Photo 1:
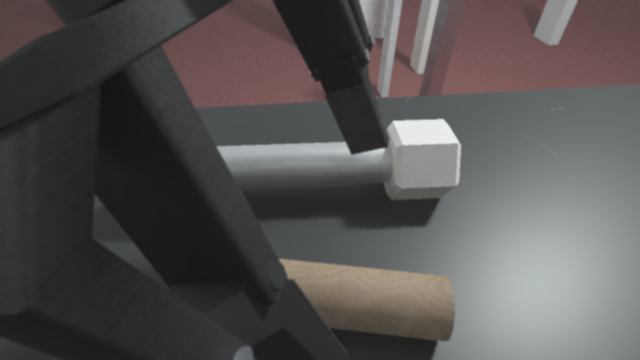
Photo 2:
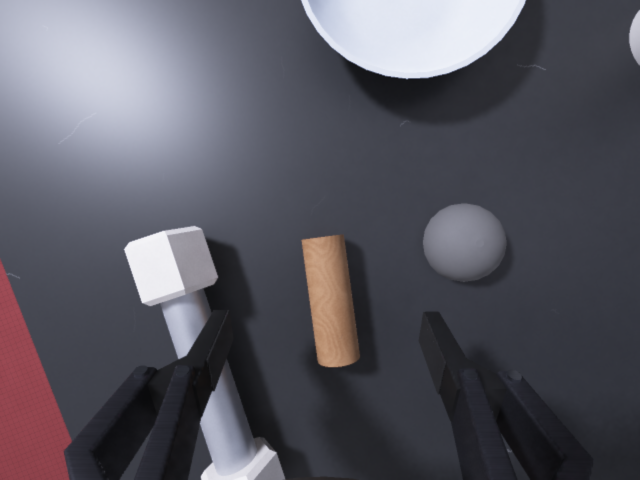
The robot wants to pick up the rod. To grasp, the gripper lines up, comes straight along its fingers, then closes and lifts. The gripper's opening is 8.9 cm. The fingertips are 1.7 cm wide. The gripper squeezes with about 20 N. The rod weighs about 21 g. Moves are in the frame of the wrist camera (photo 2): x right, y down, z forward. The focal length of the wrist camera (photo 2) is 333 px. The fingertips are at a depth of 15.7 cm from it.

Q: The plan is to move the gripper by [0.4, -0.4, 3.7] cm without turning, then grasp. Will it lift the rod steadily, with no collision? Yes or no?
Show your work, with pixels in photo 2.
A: Open fingertips: [254, 301] and [408, 302]
Their height above the table: 1.6 cm
Way in: clear.
The fingers overlap it by 1.4 cm from their tips.
Width at the pads: 2.5 cm
Once gripped, the pads press on it about 10° from head-on.
Weight: about 21 g
Center of mass: [330, 297]
The pads can hold that.
Answer: Yes

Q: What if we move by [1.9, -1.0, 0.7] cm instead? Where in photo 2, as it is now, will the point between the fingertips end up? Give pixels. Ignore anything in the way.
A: [364, 300]

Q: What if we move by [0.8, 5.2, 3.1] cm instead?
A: [338, 404]

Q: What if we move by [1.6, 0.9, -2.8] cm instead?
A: [367, 368]

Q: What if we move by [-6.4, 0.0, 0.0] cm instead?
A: [190, 325]

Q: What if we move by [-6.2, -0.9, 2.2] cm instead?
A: [208, 298]

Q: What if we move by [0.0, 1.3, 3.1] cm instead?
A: [324, 335]

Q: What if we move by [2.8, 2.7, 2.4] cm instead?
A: [375, 364]

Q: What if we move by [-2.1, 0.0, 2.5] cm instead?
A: [286, 313]
